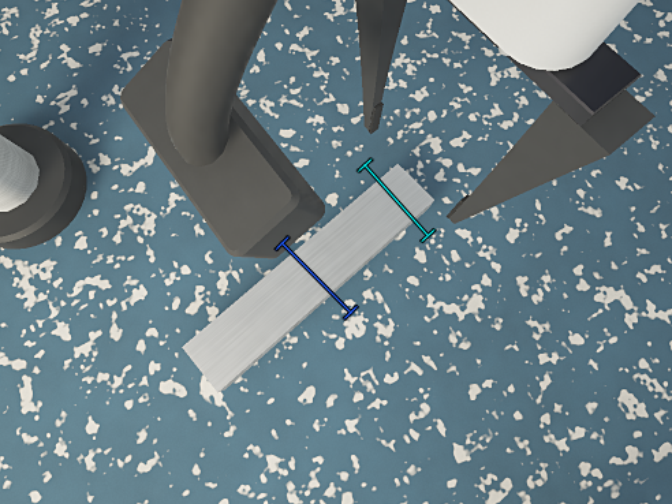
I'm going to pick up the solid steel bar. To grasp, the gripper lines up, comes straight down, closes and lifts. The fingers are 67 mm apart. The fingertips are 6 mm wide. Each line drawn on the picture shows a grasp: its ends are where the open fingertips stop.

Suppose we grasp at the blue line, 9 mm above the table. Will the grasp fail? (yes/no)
no
